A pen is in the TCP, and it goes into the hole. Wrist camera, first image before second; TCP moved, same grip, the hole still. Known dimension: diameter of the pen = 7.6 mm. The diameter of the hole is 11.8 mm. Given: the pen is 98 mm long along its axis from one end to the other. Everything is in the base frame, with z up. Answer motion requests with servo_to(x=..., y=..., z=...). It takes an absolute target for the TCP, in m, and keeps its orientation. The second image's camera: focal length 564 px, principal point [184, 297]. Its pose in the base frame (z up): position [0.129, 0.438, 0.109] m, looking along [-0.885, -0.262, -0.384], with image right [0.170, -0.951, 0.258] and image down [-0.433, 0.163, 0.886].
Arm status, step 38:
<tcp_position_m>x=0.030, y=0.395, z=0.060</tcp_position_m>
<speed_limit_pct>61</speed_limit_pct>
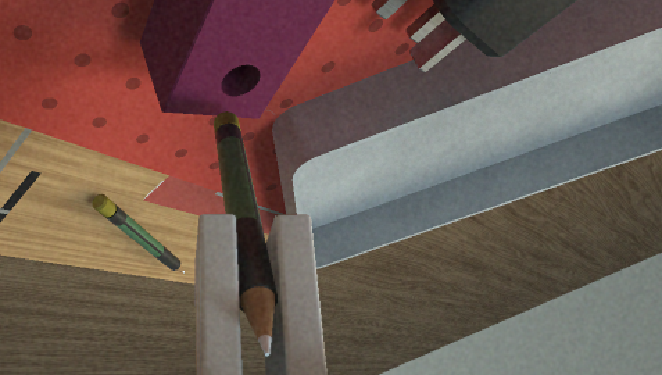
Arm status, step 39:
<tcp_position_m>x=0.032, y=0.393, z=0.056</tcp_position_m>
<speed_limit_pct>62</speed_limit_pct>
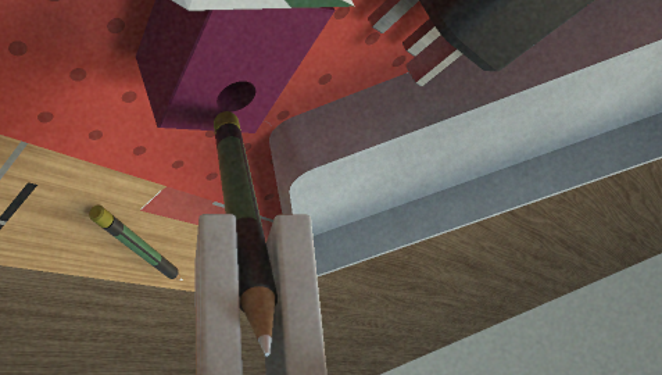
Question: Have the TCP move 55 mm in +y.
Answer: servo_to(x=0.032, y=0.448, z=0.056)
